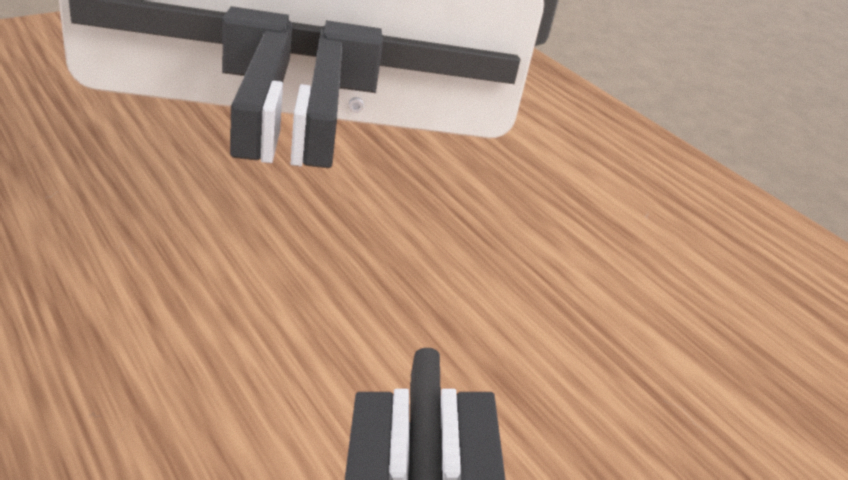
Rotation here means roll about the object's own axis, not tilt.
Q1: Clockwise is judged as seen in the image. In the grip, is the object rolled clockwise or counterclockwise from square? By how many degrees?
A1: Clockwise, 8°
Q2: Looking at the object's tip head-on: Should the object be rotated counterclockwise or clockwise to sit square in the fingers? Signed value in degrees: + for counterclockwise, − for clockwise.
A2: -8
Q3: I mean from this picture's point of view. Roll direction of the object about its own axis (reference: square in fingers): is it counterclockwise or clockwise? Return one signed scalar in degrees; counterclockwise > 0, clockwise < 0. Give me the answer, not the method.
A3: -8
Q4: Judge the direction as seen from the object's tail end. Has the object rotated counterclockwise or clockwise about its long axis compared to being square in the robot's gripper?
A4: Clockwise
